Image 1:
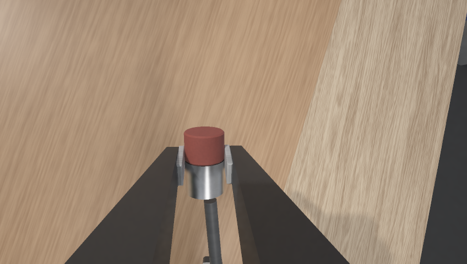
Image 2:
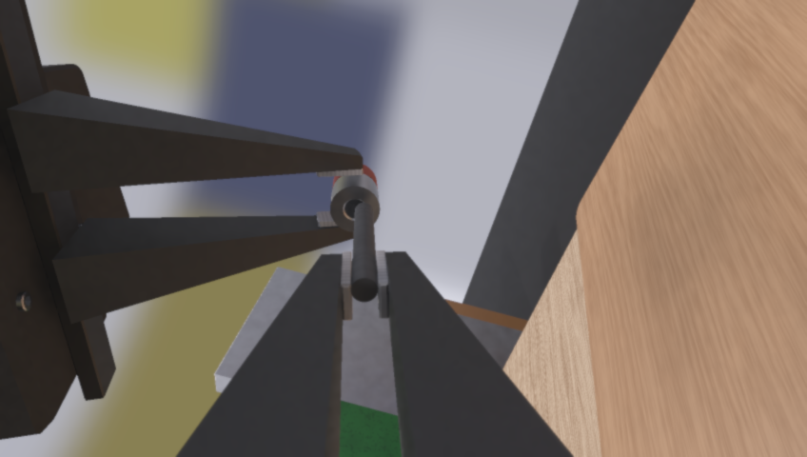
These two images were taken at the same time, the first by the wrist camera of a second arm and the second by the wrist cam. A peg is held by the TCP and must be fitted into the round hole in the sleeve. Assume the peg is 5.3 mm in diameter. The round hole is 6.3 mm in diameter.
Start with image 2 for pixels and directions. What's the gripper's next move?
Swing the peg's rear end 4.1° away from the camera, pivoting on its tip. Move the peg 2.6 mm left and 1.9 mm away from the camera. Then slide it straight in.
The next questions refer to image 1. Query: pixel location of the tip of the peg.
[210, 200]
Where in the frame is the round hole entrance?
[205, 190]
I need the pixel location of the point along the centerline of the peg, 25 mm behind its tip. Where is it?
[214, 252]
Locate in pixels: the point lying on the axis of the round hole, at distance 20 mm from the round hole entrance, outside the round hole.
[205, 233]
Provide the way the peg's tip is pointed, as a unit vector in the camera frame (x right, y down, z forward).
[-0.06, -0.96, -0.26]
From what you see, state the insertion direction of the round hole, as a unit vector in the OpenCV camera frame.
[0.01, -0.96, -0.27]
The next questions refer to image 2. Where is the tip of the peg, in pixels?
[364, 211]
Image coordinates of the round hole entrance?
[355, 209]
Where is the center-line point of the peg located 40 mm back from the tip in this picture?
[364, 272]
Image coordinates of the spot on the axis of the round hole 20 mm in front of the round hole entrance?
[355, 238]
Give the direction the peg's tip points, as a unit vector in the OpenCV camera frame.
[-0.08, -0.35, 0.93]
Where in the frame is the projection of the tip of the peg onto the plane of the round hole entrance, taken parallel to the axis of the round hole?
[363, 203]
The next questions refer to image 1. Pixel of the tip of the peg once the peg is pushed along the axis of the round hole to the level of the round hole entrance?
[210, 186]
